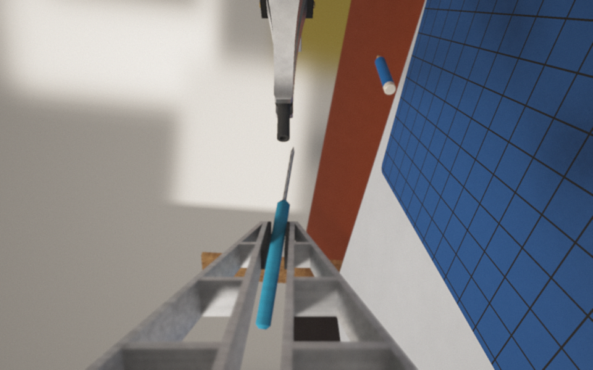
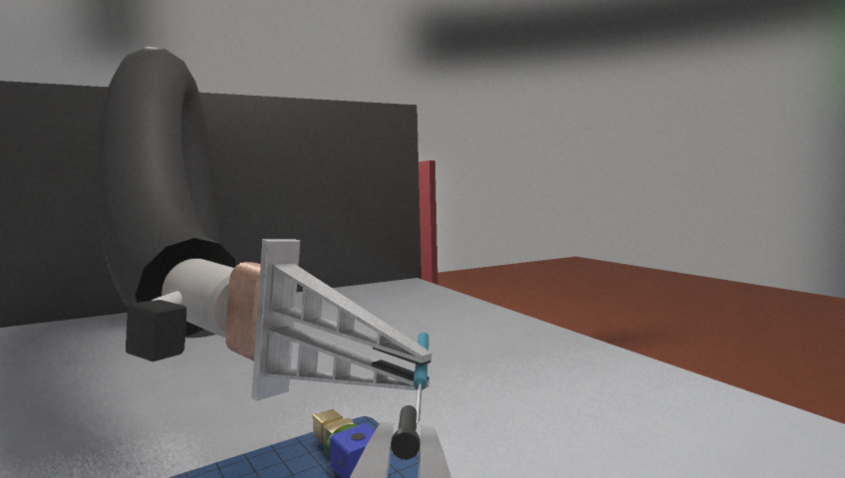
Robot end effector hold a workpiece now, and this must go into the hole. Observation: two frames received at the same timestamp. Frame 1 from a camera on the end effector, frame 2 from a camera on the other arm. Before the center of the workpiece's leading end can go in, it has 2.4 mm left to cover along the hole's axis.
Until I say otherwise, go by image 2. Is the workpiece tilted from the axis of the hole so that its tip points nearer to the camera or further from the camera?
further
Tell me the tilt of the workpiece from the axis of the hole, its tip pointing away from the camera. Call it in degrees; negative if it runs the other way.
8.1
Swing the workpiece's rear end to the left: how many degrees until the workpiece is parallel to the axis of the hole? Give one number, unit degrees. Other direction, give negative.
0.6
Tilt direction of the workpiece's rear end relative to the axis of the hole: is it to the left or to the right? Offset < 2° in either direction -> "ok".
ok
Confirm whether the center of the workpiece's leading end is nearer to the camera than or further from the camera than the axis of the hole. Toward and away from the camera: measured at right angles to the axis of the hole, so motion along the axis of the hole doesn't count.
further
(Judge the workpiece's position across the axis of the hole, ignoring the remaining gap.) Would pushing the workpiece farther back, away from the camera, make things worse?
Yes
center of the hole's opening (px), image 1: (283, 138)
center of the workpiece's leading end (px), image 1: (293, 146)
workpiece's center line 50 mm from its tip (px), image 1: (276, 245)
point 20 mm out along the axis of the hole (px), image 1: (282, 175)
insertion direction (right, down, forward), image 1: [0.00, -0.91, 0.42]
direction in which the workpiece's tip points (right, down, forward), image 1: [0.14, -0.90, 0.41]
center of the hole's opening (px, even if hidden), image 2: (408, 413)
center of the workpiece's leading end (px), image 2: (417, 424)
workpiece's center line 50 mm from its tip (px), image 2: (421, 364)
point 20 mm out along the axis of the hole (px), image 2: (410, 393)
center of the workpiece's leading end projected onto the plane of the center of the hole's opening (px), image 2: (416, 426)
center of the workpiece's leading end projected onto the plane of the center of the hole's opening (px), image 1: (293, 142)
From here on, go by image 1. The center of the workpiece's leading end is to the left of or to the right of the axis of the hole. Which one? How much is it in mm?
right, 5 mm
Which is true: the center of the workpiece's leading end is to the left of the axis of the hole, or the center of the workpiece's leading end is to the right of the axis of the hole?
right
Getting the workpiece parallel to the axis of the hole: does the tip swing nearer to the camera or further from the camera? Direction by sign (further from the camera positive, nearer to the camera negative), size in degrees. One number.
0.7
